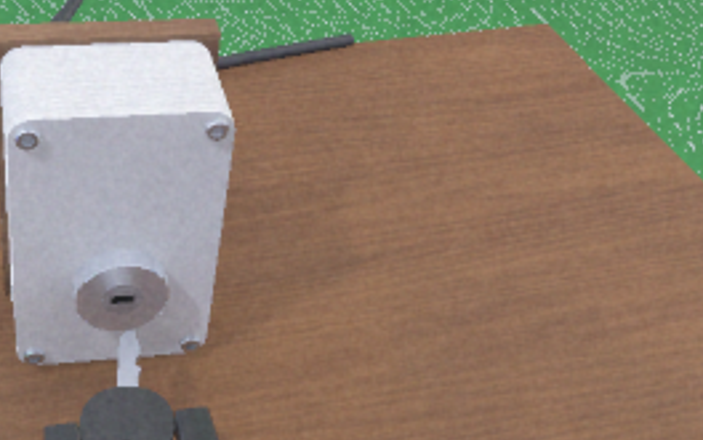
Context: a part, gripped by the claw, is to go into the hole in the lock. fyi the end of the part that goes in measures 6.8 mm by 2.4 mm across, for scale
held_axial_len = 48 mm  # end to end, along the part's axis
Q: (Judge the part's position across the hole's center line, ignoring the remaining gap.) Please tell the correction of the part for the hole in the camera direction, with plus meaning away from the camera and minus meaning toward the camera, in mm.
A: -6 mm

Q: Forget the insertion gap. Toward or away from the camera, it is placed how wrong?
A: Too far away from the camera

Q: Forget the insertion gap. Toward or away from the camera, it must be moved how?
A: Toward the camera

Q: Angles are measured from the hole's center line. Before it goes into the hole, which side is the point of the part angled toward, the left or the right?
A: It's angled toward the right.
